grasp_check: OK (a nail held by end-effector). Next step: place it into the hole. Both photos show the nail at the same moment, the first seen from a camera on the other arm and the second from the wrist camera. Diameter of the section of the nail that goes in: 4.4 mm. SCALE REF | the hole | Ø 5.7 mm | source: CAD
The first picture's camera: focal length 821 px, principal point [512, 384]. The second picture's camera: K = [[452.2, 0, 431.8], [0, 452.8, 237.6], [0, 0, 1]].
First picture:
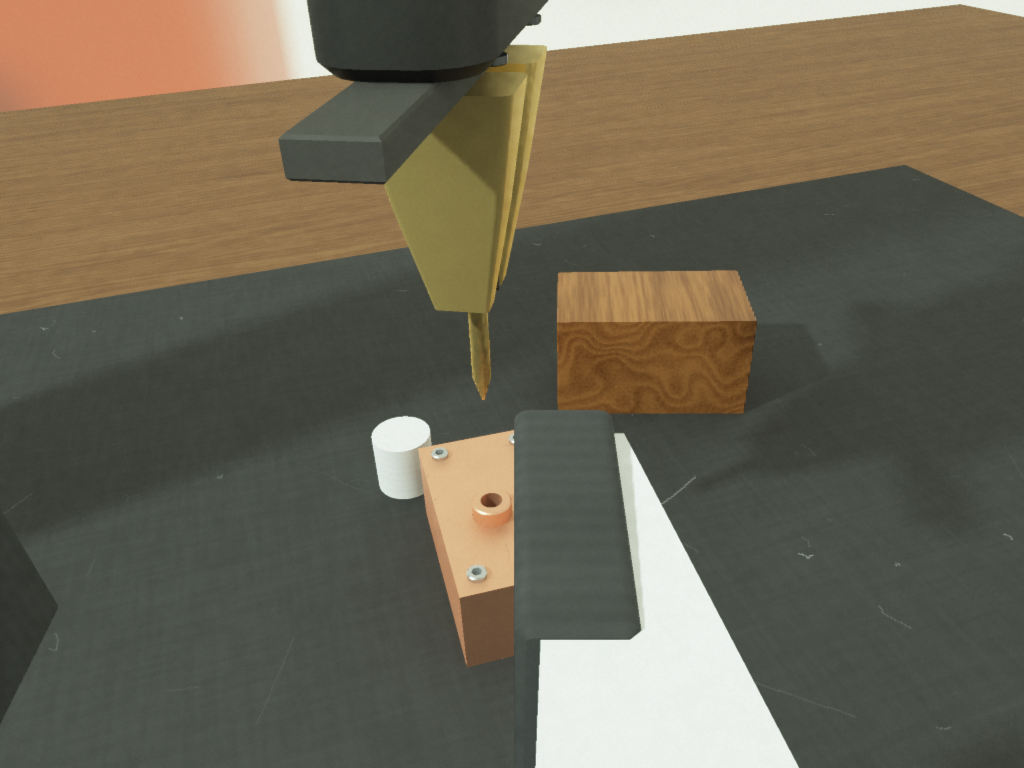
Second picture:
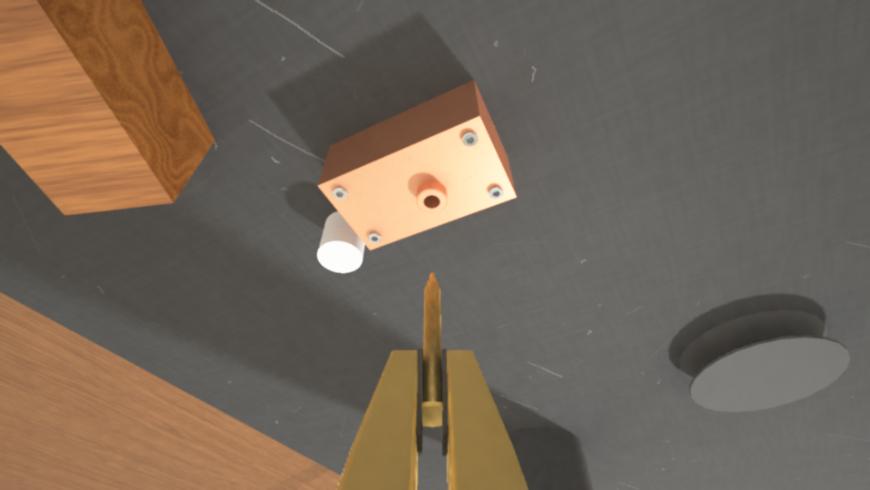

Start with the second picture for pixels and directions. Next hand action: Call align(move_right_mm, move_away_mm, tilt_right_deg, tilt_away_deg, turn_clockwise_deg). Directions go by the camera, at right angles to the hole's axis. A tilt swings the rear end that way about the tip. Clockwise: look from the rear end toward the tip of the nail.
align(-0.2, -0.2, 0, 0, 0)
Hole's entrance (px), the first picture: [491, 500]
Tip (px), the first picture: [483, 399]
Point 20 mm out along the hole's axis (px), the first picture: [487, 439]
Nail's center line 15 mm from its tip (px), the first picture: [479, 345]
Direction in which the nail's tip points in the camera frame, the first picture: [0.03, 0.83, 0.56]
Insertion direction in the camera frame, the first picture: [0.04, 0.83, 0.56]
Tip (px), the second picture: [432, 272]
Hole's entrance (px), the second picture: [431, 201]
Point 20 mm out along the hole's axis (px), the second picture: [431, 242]
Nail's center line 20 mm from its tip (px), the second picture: [432, 330]
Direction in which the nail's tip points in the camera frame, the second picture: [0.00, -0.68, 0.73]
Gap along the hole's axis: 32.1 mm
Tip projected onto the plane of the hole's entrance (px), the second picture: [432, 202]
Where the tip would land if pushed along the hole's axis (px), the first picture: [490, 500]
